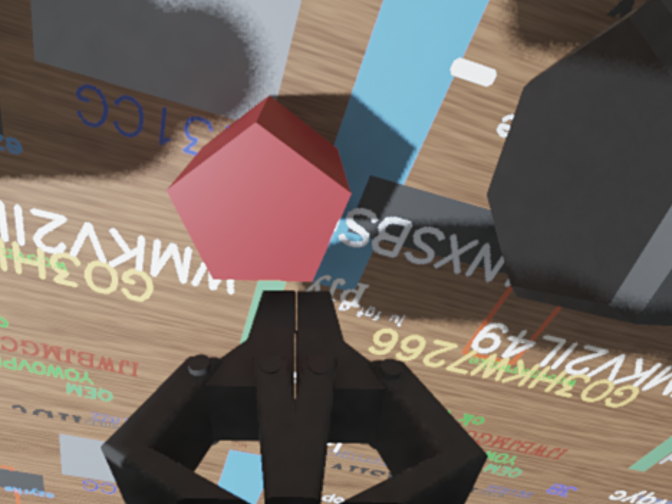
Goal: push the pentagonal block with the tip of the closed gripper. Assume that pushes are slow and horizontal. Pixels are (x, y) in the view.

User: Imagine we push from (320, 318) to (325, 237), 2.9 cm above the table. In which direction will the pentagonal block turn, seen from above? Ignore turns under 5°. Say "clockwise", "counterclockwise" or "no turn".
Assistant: counterclockwise
